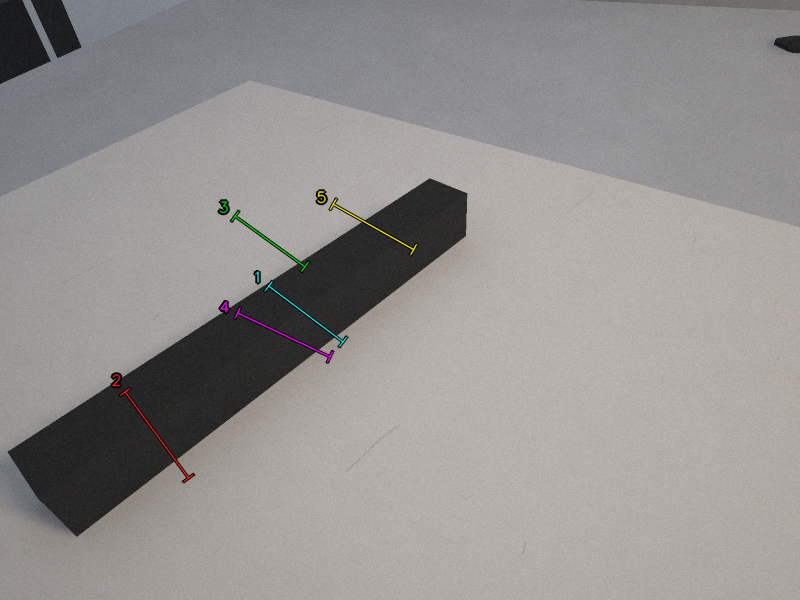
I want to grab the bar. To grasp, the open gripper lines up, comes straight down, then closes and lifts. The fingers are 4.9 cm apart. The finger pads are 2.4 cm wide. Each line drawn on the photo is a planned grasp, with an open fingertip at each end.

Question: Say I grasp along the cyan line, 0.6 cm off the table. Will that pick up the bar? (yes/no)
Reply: yes
